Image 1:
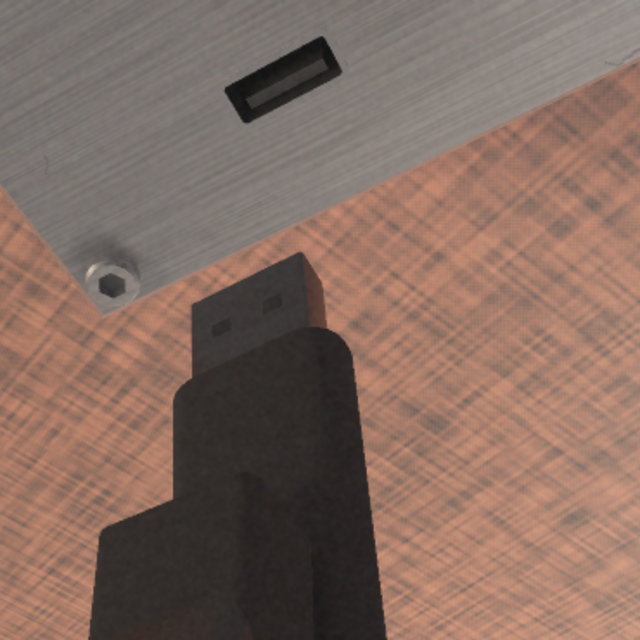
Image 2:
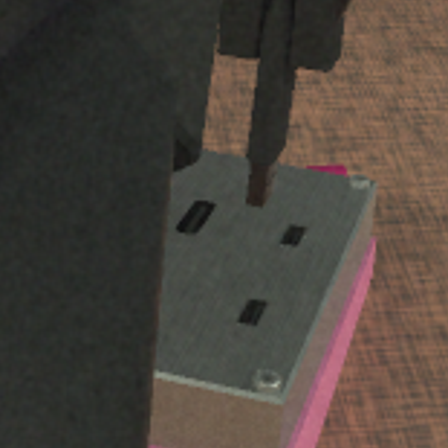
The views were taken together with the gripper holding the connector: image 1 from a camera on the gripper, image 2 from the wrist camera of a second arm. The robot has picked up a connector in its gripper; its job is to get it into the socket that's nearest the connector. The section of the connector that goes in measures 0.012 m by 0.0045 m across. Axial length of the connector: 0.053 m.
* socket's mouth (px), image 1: [282, 80]
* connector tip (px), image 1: [256, 293]
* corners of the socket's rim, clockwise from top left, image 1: [222, 88], [323, 34], [343, 73], [244, 125]
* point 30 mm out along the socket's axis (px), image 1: [285, 242]
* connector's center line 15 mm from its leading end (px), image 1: [262, 401]
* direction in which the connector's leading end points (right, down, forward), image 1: [-0.04, -0.80, 0.60]
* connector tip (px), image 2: [260, 197]
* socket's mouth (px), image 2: [252, 312]
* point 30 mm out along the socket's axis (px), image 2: [260, 210]
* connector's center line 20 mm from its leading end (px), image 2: [270, 122]
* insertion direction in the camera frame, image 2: [-0.12, 0.86, 0.50]
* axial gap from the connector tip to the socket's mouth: 3.55 cm
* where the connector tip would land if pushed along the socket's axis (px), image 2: [250, 318]
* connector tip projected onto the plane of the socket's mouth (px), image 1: [257, 97]
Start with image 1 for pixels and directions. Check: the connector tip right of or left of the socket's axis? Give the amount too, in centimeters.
0.28 cm left
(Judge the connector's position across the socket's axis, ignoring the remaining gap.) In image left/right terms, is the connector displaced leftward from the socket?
Yes
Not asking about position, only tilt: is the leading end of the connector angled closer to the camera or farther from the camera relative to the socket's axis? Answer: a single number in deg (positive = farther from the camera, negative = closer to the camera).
-1
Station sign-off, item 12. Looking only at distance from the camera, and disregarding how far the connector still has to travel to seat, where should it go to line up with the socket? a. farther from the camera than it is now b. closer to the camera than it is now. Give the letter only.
b
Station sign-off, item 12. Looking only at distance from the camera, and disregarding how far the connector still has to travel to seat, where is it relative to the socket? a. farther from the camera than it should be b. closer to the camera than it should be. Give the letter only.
a
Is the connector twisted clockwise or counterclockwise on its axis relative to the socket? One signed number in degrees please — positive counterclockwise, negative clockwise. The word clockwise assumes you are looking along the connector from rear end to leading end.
0
